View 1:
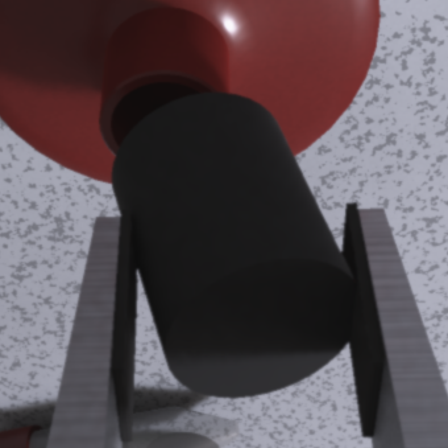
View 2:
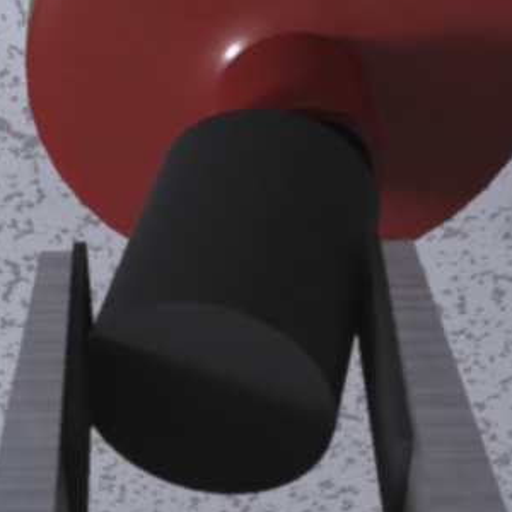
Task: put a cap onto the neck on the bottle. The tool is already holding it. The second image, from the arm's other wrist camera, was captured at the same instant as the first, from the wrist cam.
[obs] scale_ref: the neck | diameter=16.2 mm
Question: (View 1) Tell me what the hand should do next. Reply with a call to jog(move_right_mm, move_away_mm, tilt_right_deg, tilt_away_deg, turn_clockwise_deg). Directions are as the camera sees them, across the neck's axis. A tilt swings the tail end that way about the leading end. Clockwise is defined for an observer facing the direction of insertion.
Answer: jog(-4.1, -1.0, -15, 1, 0)
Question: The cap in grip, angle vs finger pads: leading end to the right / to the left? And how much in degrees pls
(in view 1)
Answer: 14° left
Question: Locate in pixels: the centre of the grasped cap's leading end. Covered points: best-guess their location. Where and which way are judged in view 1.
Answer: x=197, y=164
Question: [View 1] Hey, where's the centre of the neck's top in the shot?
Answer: x=164, y=126
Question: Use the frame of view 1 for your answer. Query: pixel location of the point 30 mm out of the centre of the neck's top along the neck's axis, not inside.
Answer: x=158, y=311
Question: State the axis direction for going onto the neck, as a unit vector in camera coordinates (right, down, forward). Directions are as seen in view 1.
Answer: [0.04, -0.75, 0.66]
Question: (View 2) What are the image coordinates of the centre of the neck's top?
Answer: x=303, y=176
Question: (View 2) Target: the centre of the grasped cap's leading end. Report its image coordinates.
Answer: x=266, y=203
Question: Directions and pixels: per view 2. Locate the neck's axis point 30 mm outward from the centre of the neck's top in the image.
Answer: x=337, y=391
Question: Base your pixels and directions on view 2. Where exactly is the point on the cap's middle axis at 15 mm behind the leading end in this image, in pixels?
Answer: x=234, y=306
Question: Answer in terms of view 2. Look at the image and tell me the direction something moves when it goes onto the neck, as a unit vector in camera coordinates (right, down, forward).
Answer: [0.01, -0.69, 0.73]
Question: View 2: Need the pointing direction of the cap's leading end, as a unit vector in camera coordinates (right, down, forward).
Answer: [0.27, -0.67, 0.69]
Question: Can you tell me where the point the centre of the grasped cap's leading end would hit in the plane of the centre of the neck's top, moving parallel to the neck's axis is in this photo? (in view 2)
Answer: x=262, y=167
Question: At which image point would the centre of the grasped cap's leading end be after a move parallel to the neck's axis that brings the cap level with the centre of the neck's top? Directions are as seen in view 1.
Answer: x=197, y=133
